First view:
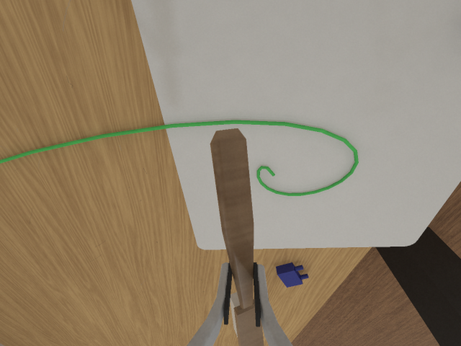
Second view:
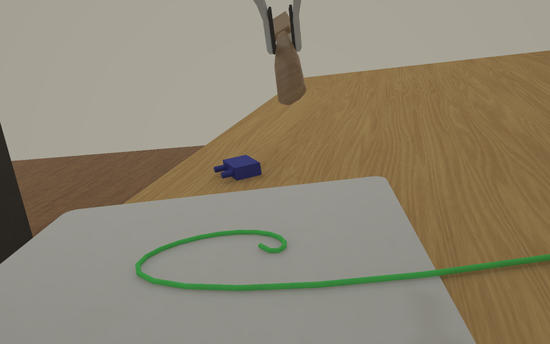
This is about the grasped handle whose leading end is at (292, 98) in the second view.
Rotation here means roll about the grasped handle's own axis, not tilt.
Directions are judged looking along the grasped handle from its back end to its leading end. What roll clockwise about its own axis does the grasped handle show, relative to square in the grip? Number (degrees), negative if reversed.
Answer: 24.7
